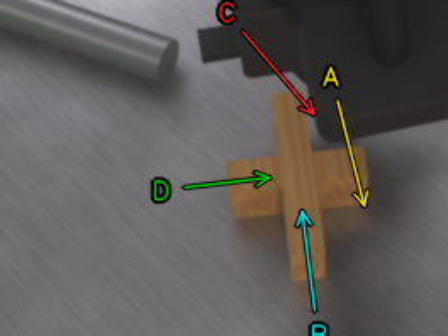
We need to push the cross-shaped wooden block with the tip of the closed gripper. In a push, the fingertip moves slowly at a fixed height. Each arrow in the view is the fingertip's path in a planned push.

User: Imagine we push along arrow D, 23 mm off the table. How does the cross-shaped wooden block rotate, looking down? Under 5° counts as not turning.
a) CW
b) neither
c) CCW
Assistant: b
